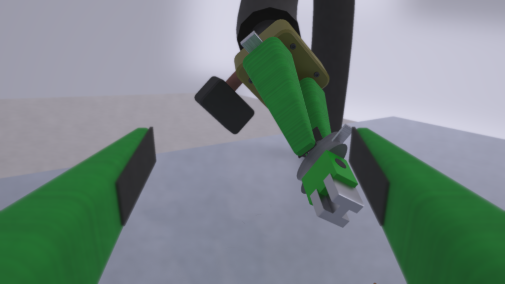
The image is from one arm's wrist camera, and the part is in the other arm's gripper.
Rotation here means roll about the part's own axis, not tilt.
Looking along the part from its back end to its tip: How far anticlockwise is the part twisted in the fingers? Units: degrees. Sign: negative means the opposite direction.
-17
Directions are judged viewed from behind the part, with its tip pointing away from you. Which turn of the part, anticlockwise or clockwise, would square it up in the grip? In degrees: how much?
Anticlockwise, 17 deg
